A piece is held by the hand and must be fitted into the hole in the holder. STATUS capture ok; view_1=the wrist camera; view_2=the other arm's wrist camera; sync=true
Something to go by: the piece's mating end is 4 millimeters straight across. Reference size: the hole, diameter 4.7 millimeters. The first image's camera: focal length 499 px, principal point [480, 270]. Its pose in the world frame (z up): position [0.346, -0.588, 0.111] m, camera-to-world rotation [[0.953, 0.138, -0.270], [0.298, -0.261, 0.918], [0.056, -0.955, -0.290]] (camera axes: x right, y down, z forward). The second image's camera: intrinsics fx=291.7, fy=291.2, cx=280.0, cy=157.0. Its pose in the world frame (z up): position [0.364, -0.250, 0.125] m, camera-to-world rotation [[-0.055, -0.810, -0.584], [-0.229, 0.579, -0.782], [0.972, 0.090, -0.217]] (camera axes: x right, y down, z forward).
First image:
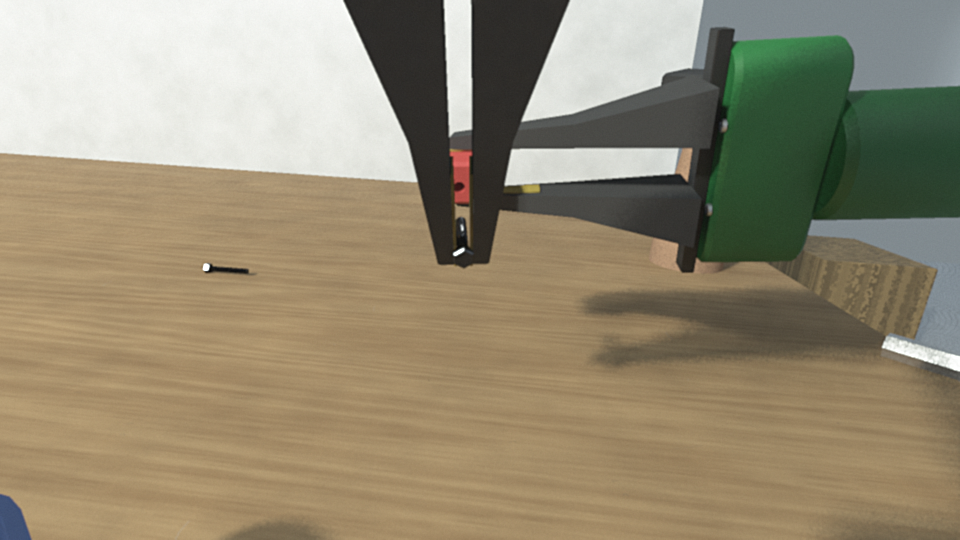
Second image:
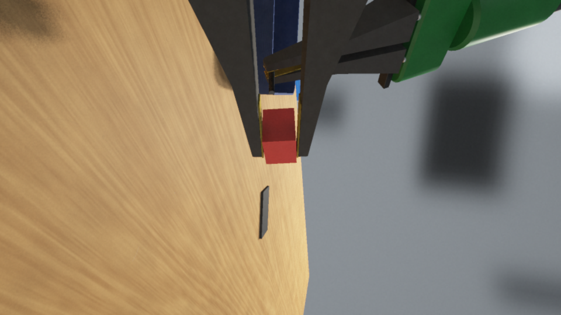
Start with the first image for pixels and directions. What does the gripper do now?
Move the piece 3.6 mm towards the camera. Then guide it straight in.
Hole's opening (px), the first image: [459, 187]
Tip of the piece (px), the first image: [460, 221]
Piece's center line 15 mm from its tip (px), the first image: [462, 239]
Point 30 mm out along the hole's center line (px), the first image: [460, 217]
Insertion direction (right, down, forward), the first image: [-0.05, -0.49, 0.87]
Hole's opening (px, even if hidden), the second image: [277, 122]
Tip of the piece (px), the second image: [271, 92]
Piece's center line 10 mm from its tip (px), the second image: [271, 82]
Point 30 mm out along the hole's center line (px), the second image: [277, 87]
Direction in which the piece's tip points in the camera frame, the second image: [0.02, 0.84, -0.54]
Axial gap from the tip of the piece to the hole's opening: 25.4 mm
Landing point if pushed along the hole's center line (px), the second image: [271, 123]
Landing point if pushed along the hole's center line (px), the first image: [459, 195]
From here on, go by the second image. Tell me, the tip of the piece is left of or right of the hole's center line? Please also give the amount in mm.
Left, 3.6 mm
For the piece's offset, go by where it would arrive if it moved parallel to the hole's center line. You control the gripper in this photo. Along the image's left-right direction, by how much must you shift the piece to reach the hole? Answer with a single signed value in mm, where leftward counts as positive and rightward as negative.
-3.6 mm
